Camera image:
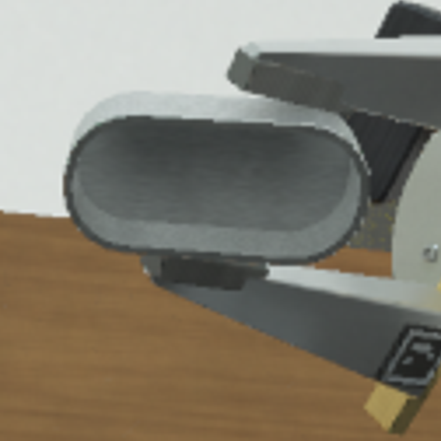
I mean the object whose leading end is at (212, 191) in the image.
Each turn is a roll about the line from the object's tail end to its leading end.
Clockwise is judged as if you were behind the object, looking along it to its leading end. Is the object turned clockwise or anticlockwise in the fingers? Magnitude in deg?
clockwise, 18°

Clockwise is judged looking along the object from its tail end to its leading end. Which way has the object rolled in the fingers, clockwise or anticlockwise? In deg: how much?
clockwise, 18°

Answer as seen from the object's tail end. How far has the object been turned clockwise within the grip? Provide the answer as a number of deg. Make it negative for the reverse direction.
+18

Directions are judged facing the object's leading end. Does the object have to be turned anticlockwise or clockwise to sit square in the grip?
clockwise
